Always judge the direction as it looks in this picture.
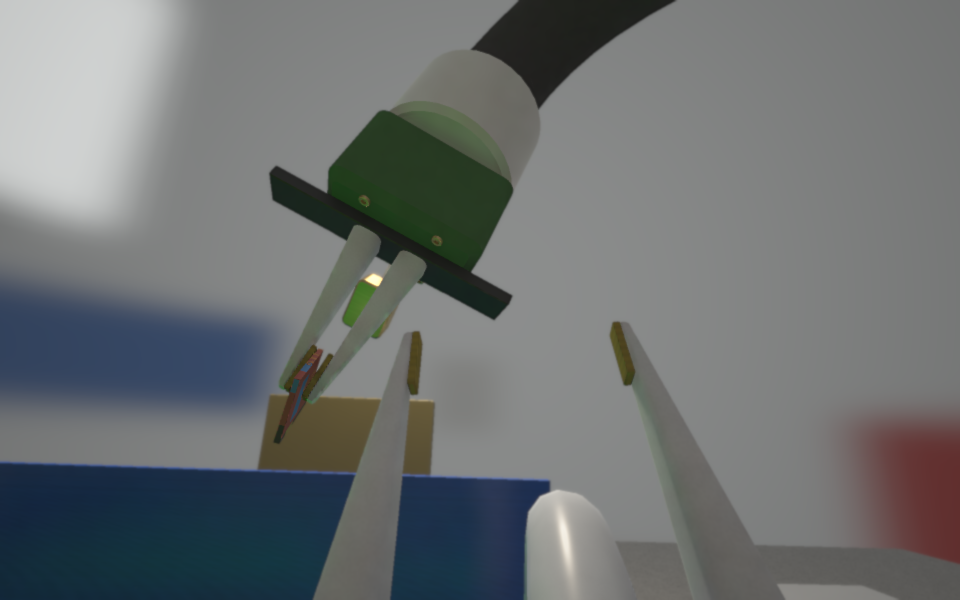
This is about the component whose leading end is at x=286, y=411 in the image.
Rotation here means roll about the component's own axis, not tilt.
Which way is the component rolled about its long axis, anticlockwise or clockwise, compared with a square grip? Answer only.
Anticlockwise

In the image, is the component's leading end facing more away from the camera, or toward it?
Toward
